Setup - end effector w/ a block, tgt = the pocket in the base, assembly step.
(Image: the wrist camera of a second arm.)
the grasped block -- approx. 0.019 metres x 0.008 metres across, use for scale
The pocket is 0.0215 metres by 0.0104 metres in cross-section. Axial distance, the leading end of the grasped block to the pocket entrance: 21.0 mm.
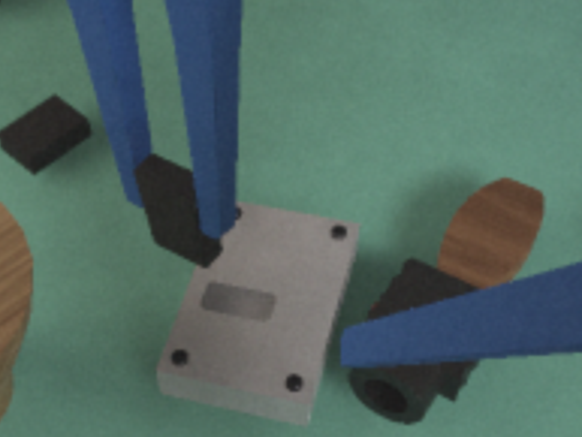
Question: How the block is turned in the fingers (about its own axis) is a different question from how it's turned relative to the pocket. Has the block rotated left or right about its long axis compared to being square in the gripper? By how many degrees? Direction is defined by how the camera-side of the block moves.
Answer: right, 1 deg

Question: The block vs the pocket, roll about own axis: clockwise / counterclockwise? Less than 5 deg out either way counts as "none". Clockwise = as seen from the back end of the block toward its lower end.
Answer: clockwise

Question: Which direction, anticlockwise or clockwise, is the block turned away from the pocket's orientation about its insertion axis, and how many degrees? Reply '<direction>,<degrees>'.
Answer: clockwise,20

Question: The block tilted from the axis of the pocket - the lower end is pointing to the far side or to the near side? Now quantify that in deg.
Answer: near side, 1 deg

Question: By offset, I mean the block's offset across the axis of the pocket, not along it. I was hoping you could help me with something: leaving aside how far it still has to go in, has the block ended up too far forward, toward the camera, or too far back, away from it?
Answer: back

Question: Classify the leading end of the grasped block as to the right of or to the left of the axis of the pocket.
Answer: left

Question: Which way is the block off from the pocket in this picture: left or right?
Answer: left

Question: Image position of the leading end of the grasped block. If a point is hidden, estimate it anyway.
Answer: x=188, y=246

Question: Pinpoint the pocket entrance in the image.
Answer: x=238, y=301

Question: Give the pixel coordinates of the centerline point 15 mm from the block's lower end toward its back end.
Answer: x=178, y=207

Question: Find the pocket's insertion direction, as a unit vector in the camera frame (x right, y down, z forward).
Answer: [0.05, 0.48, 0.88]

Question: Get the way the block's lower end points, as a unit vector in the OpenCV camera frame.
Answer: [0.12, 0.49, 0.86]

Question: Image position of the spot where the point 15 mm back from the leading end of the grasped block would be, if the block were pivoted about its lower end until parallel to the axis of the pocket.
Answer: x=183, y=208

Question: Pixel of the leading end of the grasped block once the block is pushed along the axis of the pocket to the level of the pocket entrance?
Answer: x=194, y=292
